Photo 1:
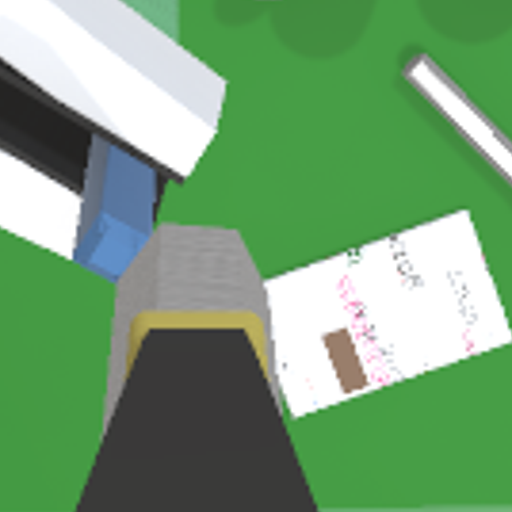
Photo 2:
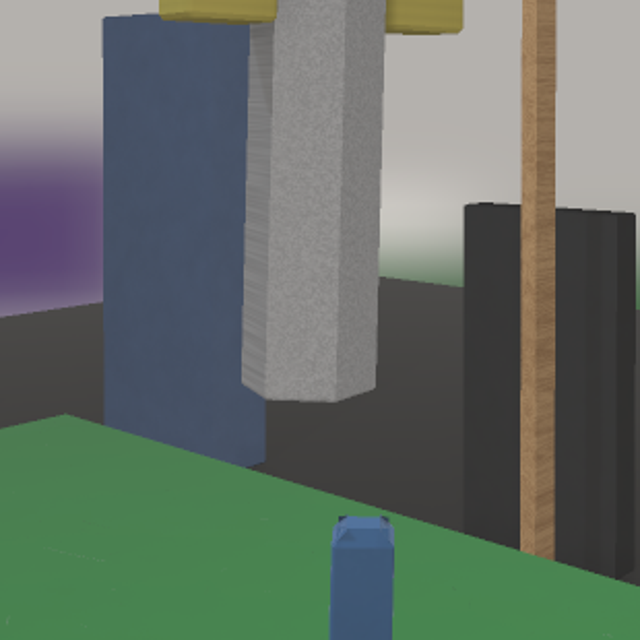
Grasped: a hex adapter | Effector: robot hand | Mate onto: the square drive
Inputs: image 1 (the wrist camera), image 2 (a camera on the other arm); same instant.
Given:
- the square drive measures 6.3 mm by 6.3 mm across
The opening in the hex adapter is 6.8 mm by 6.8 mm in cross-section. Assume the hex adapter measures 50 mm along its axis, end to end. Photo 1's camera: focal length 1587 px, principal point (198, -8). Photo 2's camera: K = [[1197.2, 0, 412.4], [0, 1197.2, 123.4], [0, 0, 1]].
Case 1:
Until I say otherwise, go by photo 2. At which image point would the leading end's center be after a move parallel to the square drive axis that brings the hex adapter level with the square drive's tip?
(305, 501)

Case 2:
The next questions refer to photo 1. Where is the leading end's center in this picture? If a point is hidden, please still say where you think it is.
(193, 286)

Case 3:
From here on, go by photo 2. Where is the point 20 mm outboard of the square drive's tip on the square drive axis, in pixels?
(368, 328)

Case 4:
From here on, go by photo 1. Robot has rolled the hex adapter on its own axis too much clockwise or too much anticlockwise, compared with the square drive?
anticlockwise

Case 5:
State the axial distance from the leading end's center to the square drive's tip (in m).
0.0124

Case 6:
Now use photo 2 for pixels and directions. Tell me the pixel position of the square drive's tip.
(363, 522)

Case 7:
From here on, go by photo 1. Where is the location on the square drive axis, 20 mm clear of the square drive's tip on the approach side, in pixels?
(100, 345)

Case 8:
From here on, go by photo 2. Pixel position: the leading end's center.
(308, 387)

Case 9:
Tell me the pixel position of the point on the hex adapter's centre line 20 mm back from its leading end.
(312, 201)

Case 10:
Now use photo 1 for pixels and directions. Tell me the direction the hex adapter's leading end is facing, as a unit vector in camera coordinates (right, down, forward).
[-0.01, -0.25, 0.97]

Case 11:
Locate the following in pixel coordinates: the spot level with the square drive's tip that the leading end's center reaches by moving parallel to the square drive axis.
(192, 234)

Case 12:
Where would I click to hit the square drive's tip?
(111, 255)

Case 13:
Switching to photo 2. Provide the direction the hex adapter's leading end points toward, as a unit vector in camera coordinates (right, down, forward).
[-0.03, 1.00, 0.01]

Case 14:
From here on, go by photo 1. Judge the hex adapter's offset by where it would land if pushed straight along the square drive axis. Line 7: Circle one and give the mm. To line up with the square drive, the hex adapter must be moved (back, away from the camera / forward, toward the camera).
Back, away from the camera, 2.8 mm

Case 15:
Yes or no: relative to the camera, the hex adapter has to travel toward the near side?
No

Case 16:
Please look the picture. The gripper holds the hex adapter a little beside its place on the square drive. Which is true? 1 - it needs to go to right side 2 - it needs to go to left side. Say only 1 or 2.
2

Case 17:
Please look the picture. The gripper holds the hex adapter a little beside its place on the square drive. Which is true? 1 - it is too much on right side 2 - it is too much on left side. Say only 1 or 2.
1
